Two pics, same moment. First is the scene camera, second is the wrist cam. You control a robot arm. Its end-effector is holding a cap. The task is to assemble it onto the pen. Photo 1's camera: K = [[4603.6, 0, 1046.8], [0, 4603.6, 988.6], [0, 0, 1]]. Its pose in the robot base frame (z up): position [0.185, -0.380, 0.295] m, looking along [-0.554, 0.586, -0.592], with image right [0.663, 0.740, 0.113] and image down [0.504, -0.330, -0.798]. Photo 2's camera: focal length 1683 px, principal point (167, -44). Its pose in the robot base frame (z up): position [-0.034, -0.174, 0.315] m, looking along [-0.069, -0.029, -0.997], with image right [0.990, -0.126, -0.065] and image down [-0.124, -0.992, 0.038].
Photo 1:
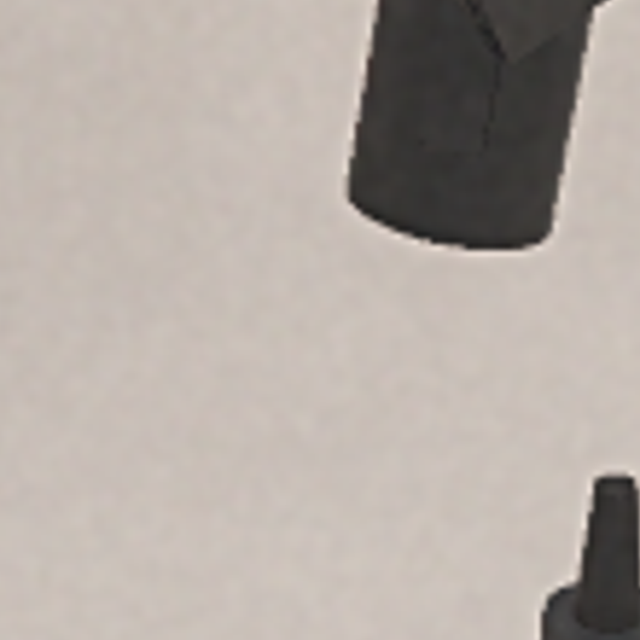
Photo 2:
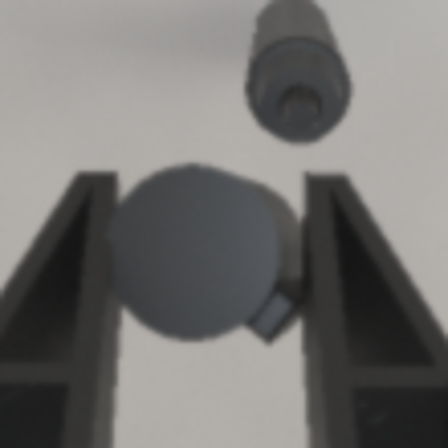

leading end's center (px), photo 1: (447, 214)
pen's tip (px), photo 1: (616, 484)
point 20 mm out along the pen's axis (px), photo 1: (633, 232)
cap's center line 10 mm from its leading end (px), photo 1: (473, 74)
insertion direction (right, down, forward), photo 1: [-0.11, 0.80, 0.59]
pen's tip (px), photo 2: (301, 118)
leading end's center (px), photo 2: (235, 249)
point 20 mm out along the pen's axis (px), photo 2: (304, 144)
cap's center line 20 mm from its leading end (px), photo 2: (212, 250)
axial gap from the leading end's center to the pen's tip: 20.1 mm
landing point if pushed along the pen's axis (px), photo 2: (240, 211)
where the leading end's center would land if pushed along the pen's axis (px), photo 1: (437, 469)

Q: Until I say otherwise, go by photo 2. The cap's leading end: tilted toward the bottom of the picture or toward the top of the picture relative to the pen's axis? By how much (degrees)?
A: 11° down

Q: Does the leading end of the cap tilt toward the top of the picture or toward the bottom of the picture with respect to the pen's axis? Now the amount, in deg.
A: 11° down

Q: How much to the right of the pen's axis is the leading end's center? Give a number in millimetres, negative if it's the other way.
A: -6.9

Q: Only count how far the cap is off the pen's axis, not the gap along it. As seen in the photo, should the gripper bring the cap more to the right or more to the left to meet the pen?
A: It should bring it more to the right.

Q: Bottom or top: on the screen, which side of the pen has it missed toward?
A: bottom

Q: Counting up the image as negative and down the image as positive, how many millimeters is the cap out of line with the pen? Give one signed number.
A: +10.6 mm

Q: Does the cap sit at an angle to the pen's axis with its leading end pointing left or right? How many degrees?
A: 5° right

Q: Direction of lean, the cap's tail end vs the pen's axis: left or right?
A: left

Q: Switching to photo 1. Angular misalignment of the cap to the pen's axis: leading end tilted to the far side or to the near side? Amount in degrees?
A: 10° to the near side

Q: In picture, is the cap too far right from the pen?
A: No

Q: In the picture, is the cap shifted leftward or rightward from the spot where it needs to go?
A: It's shifted leftward.

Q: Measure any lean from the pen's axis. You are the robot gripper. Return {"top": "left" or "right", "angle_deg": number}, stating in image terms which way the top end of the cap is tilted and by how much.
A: {"top": "right", "angle_deg": 7}

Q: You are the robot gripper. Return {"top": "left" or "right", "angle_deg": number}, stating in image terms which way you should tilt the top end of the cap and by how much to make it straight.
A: {"top": "left", "angle_deg": 7}
